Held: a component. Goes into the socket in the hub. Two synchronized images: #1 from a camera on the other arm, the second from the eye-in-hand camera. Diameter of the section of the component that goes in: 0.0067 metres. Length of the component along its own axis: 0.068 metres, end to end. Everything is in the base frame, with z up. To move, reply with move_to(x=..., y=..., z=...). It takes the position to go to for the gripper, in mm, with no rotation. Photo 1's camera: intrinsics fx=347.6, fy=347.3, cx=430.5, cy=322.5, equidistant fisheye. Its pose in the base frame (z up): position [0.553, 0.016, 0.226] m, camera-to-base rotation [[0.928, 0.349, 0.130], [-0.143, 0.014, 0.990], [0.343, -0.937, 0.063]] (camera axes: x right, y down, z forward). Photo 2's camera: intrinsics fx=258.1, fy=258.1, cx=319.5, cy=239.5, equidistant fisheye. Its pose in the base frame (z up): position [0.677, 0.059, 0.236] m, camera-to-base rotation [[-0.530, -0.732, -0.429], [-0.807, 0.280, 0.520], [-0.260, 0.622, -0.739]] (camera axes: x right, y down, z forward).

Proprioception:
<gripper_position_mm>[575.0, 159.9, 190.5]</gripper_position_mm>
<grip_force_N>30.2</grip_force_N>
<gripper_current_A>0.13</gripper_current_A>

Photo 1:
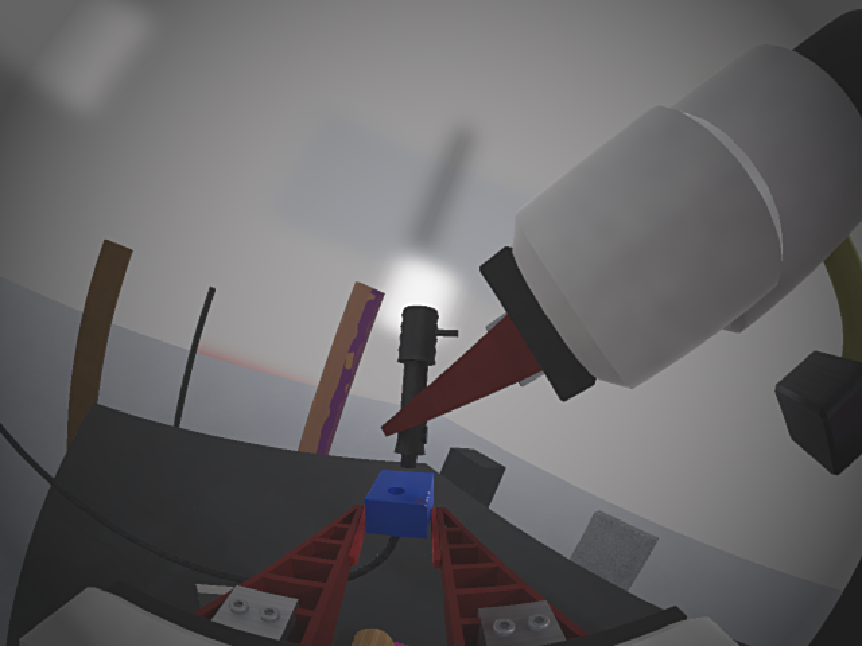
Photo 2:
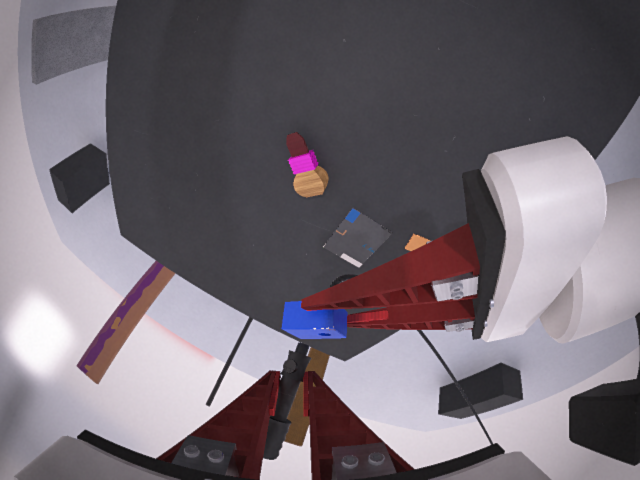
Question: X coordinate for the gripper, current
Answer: 575.0 mm
